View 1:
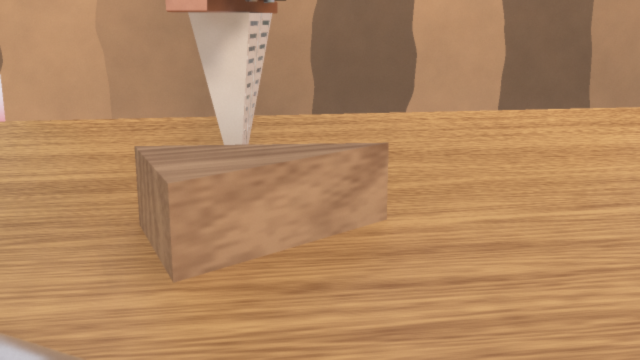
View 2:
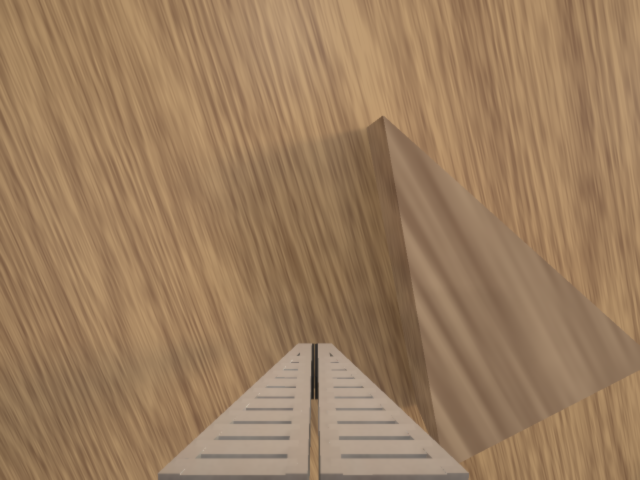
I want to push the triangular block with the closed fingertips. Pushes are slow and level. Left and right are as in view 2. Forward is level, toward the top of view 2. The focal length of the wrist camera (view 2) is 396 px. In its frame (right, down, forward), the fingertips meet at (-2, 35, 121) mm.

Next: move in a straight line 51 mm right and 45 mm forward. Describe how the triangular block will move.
It slides, and turns clockwise by about 40° (seen from above).

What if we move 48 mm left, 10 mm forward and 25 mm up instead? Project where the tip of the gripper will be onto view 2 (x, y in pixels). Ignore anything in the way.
(114, 364)

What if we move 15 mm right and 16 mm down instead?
(357, 331)

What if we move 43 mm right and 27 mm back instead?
(449, 432)

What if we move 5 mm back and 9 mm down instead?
(314, 353)

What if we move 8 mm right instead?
(341, 353)

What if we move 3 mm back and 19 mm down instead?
(314, 337)
